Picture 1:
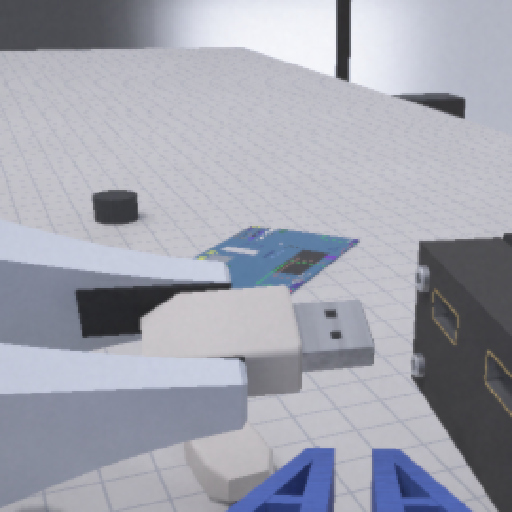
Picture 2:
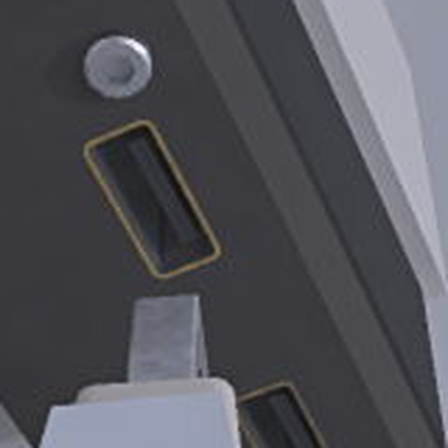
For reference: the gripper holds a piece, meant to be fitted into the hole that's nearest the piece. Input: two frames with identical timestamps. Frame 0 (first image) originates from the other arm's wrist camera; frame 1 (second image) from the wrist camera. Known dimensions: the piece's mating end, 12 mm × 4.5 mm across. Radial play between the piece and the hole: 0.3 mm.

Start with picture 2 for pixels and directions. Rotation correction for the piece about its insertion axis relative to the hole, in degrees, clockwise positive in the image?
-19

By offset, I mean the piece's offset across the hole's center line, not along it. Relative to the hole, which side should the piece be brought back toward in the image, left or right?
Left

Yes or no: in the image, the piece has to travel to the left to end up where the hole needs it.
Yes

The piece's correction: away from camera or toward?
Toward the camera.

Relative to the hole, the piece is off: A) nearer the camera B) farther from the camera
B
